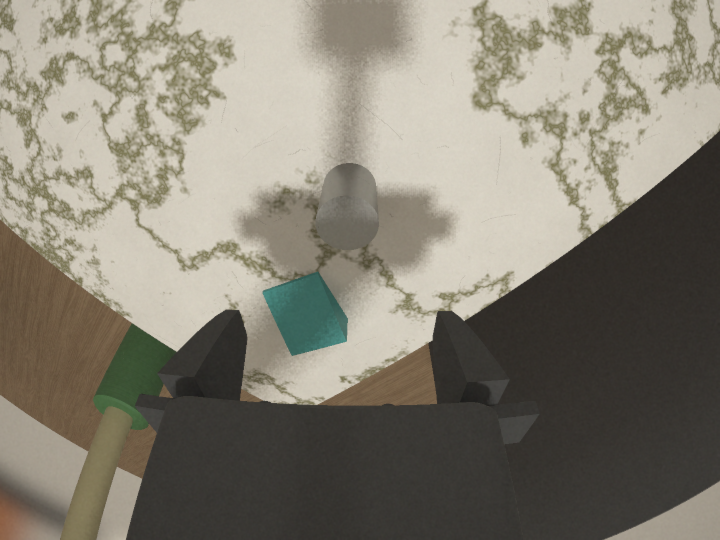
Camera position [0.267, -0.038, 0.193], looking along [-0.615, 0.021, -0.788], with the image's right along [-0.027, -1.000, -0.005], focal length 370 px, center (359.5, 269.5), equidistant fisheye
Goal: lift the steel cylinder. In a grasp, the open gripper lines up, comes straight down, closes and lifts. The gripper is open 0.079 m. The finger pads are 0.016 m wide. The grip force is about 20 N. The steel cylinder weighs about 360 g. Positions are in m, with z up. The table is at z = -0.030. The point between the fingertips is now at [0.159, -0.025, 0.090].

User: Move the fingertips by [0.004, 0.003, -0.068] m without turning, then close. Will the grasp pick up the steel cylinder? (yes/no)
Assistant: no

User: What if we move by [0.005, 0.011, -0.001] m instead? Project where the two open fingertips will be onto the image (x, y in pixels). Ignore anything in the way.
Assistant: [217, 312] and [408, 314]

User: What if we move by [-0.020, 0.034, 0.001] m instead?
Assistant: [187, 352] and [352, 359]
